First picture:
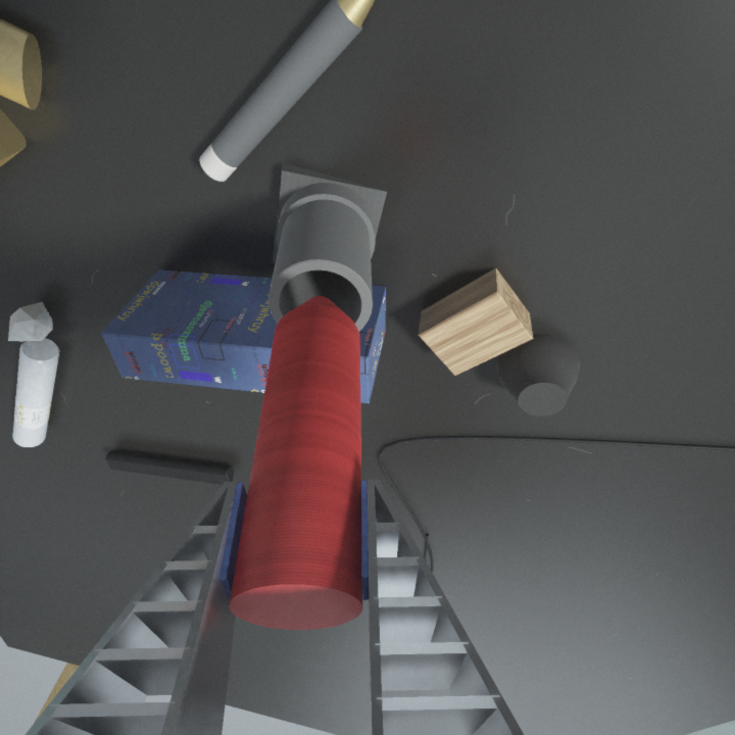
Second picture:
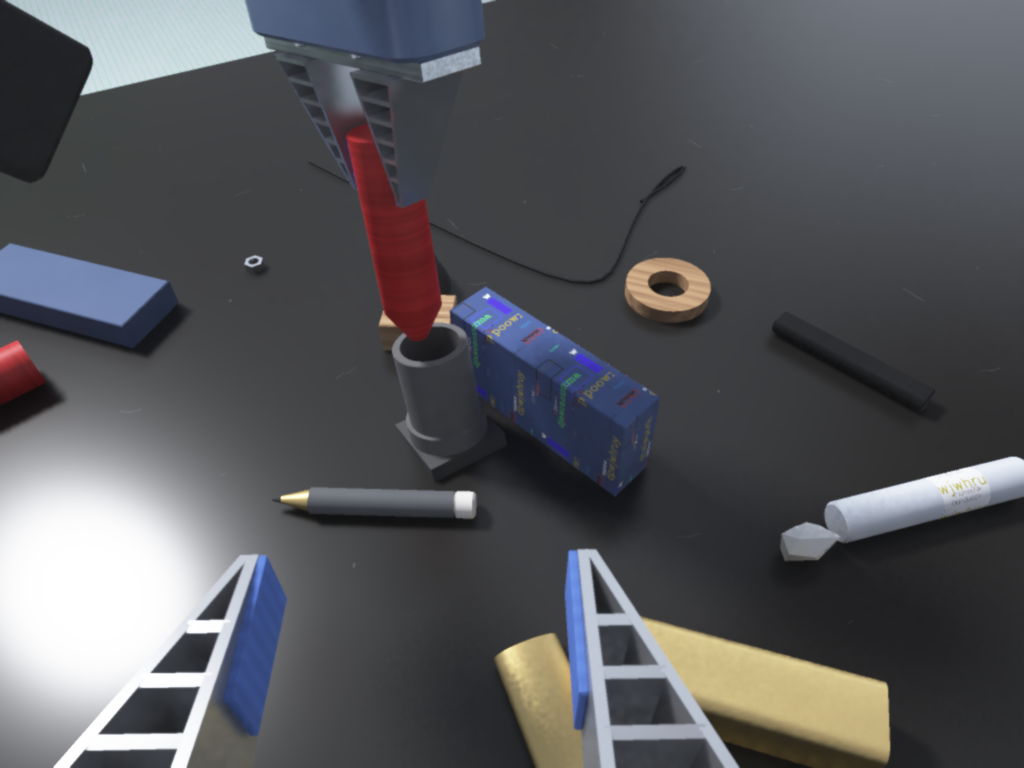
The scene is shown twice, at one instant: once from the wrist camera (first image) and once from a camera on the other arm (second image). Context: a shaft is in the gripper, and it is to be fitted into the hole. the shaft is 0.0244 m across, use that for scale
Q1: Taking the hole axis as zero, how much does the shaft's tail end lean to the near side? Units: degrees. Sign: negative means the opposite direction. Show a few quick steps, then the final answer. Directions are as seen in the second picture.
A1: If it were straight, the shaft would be seen about 57° from end-on
It's seen about 58° from end-on
Its tail end leans 58 - 57 = 1° to the far side, so its tip points to the near side
Answer: -1

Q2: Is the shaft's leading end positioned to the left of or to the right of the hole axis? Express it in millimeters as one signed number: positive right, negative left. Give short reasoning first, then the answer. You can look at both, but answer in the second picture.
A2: Tip at [418, 335], hole at [429, 343]
Gap along the axis ≈ 6.3 mm
Pushed straight in, it lands at [421, 347]
Its miss has a component of 9.1 px left
Scale that way ≈ 2.31 px/mm
Offset = 9.1 / 2.31 = 3.9 mm
Answer: -3.9

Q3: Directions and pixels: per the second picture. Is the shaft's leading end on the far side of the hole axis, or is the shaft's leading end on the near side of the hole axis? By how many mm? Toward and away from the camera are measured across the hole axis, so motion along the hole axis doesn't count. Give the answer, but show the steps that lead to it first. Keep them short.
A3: The second picture: tip at [418, 335], hole at [429, 343]
The first picture: tip at [319, 306], hole at [320, 305]
Let g be the gap along the axis, d the offset away from the second picture's camera, and s the offset to the right in the second picture
s ≈ -4.0 mm
In the second picture it looks 4.2 mm out along the axis: 0.83 g + 0.56 d = 4.2
In the first picture it looks -0.2 mm across the axis (right is positive): 0.92 d - 0.4 s = -0.2
Solving: g = 6.4 mm, d = -2.0 mm
Answer: Near side, 2.0 mm

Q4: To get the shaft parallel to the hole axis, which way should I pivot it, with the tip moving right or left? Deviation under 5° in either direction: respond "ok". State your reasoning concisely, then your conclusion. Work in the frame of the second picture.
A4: Tip at [418, 335]
50 mm back along its center line: [398, 228]
If it were straight, that would be at [393, 230]
The difference has a component of 4.9 px right
At about 2.59 px/mm, that's 4.9 / 2.59 = 1.9 mm
Its tail end leans asin(1.9 / 50) = 2° that way, so its tip points left
Answer: ok
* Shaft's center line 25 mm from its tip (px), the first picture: [315, 365]
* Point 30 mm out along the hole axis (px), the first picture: [315, 370]
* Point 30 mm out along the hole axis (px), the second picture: [416, 284]
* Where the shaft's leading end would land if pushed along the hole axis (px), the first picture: [321, 294]

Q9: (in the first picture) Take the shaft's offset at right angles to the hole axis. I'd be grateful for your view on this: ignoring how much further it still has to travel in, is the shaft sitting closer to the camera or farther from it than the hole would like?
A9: closer

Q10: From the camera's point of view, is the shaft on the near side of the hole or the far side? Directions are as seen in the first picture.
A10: The near side.
